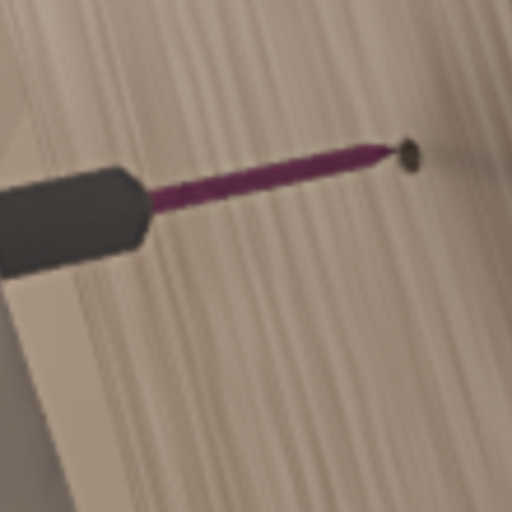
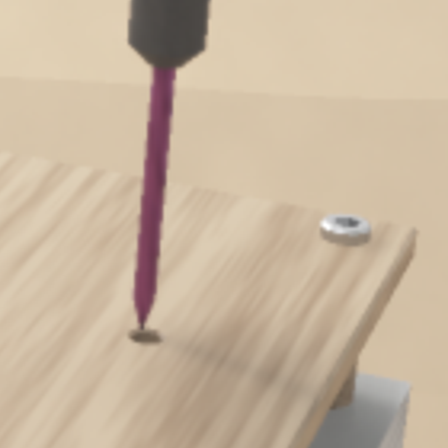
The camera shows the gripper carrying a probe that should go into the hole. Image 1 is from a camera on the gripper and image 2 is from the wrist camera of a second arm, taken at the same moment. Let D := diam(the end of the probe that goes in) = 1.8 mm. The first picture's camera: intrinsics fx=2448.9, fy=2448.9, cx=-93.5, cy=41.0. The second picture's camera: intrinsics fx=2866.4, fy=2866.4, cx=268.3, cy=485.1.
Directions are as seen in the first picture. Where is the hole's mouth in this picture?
(408, 157)
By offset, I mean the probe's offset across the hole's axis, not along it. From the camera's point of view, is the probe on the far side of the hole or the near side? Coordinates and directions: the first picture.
The far side
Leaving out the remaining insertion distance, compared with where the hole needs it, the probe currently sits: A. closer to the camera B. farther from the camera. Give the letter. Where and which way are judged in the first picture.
B
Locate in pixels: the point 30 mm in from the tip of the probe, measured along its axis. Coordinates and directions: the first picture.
(47, 225)
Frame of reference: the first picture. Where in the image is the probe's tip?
(398, 148)
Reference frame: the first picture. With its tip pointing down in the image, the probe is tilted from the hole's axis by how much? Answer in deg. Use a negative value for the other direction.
0.0
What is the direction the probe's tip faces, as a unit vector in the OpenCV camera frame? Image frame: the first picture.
[0.88, -0.15, 0.46]
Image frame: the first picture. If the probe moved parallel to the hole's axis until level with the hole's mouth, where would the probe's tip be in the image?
(399, 148)
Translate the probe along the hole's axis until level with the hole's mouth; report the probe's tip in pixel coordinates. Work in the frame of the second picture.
(141, 331)
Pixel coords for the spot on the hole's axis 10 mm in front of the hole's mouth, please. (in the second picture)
(156, 219)
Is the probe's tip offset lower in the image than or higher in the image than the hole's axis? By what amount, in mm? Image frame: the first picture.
higher, 0.7 mm
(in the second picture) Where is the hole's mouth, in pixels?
(146, 336)
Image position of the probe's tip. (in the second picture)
(141, 329)
